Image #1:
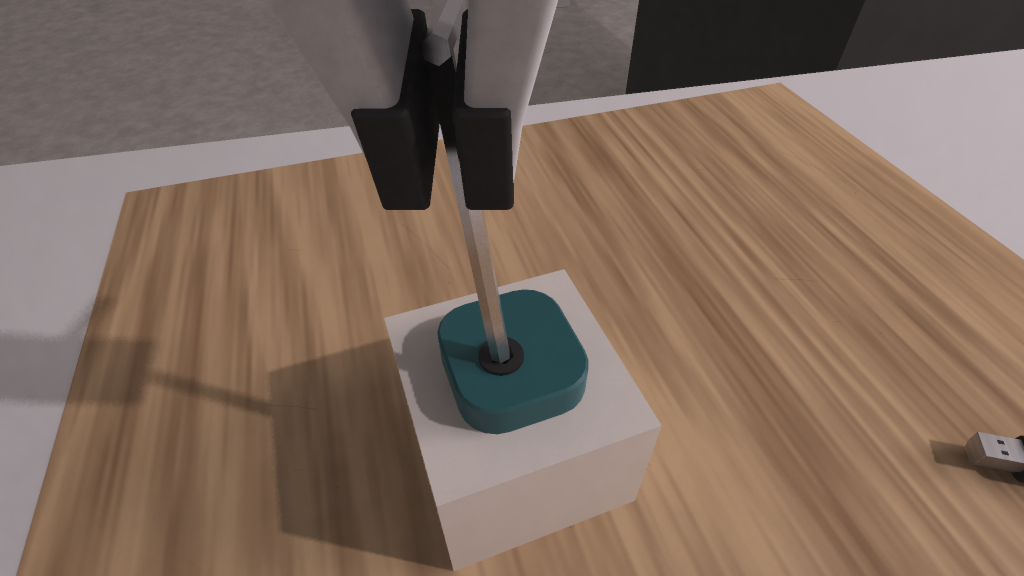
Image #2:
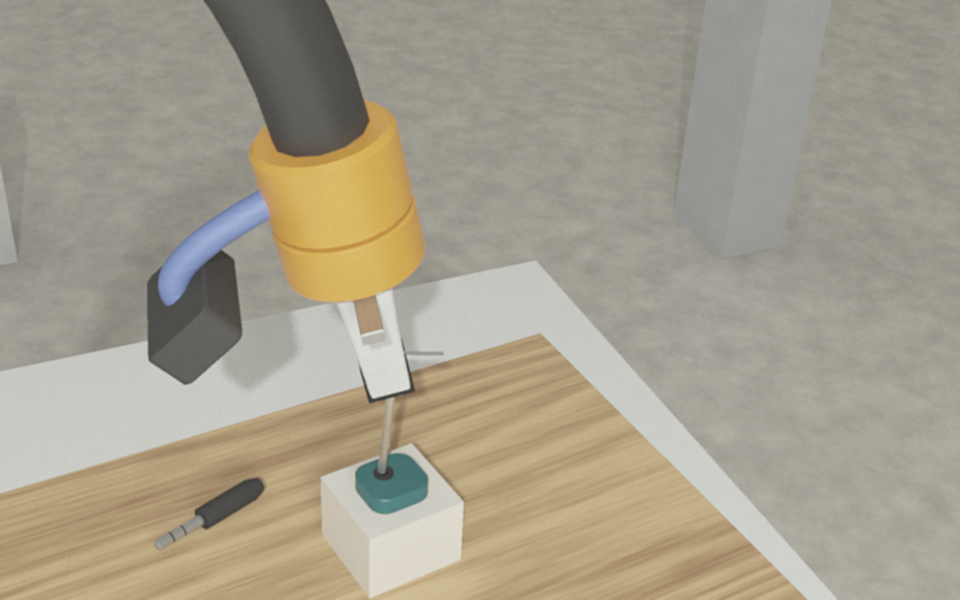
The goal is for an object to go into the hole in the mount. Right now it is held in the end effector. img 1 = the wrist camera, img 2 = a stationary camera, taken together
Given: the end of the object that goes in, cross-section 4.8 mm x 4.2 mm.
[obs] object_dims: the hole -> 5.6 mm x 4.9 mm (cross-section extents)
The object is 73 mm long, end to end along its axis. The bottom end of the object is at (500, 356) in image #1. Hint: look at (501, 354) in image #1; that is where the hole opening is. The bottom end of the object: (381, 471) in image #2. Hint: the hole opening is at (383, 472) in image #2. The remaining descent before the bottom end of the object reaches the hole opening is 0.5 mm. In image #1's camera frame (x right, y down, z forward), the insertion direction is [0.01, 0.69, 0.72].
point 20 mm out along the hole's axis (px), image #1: (498, 296)
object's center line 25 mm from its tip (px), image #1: (484, 273)
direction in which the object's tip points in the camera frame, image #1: [0.12, 0.76, 0.64]
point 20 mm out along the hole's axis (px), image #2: (383, 443)
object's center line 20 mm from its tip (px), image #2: (385, 439)
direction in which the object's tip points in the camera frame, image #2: [-0.13, 0.89, 0.44]
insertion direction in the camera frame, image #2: [-0.05, 0.83, 0.56]
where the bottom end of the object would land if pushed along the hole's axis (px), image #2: (381, 472)
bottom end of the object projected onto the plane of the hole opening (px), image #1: (500, 357)

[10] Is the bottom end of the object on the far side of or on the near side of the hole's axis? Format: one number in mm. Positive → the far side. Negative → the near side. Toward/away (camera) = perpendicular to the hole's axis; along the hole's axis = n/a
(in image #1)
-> -1.0

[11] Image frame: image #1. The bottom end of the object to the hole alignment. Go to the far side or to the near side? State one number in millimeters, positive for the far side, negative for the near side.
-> 1.0

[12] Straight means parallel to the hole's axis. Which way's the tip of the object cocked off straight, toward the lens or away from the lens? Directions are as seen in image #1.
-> Toward

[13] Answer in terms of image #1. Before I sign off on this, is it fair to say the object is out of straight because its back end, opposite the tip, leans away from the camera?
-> Yes

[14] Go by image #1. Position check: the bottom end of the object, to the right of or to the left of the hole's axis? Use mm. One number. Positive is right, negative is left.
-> -0.1

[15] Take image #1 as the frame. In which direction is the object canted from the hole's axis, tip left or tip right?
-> right

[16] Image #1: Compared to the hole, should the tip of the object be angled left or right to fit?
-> Left.

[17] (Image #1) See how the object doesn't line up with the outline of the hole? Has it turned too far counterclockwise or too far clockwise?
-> clockwise
